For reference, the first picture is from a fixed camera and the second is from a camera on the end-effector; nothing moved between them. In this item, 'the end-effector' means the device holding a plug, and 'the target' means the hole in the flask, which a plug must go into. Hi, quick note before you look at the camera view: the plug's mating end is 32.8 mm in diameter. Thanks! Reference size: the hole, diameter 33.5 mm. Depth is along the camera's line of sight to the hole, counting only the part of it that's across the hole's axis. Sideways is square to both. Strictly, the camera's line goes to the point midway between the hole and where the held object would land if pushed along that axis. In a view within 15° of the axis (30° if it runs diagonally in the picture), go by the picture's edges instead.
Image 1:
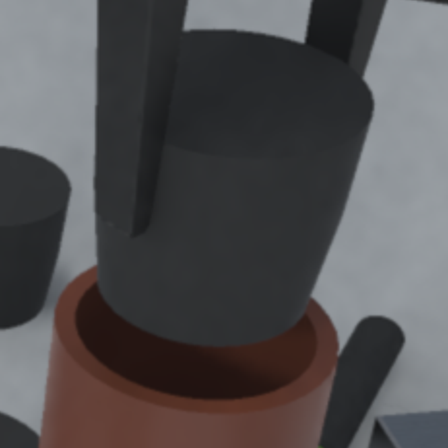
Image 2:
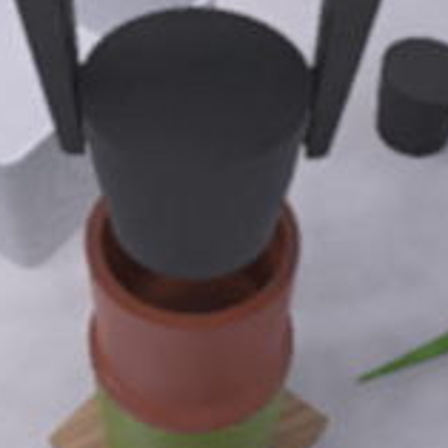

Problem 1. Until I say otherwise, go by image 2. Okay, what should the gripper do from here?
It's lined up and straight, so guide it straight in.
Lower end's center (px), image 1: (200, 285)
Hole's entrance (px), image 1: (194, 327)
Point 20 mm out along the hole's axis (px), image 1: (214, 210)
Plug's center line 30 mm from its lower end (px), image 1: (232, 99)
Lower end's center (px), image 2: (193, 210)
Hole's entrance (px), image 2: (192, 235)
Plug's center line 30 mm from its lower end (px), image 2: (195, 86)
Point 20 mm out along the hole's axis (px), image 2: (194, 163)
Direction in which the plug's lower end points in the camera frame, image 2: [-0.01, 0.63, 0.78]
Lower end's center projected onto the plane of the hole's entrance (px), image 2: (193, 235)
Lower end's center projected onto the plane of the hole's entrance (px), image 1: (194, 326)
